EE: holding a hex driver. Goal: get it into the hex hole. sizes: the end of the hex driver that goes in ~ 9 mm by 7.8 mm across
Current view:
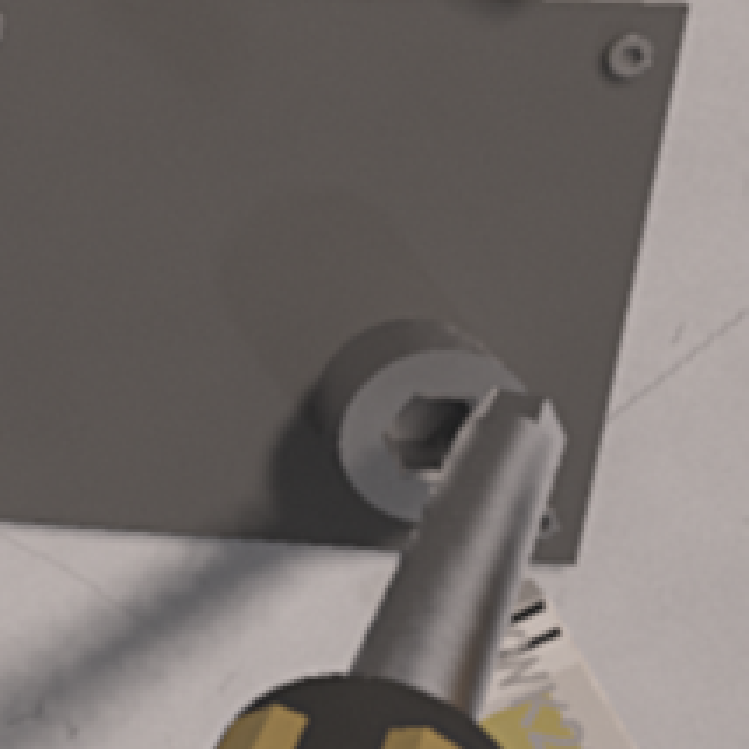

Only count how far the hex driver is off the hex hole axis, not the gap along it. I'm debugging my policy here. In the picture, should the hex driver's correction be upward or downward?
Downward
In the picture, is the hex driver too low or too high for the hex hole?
It's too high in the picture.
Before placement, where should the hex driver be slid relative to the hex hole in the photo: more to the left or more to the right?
It should be slid more to the left.
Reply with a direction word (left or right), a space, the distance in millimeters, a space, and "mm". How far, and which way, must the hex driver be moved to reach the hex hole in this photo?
left 2.6 mm
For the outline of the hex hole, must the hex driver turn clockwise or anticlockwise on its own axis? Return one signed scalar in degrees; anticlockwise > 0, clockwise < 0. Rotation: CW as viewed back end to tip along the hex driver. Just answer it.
0
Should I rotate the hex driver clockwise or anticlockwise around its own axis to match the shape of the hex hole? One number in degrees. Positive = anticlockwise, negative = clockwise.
0
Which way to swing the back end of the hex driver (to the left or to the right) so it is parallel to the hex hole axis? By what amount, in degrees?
right, 23 deg
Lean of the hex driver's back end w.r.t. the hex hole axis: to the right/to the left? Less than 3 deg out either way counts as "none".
left
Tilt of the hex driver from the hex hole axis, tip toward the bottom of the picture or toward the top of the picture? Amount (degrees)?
down, 1 deg
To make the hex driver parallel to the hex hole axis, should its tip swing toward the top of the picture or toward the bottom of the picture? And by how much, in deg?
up, 1 deg
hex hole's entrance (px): [437, 437]
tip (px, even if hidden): [515, 427]
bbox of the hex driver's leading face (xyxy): [474, 393, 557, 462]
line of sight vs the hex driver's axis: 18 deg
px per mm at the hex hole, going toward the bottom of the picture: 8.8
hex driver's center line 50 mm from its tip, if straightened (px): [740, 654]
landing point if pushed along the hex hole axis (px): [472, 384]
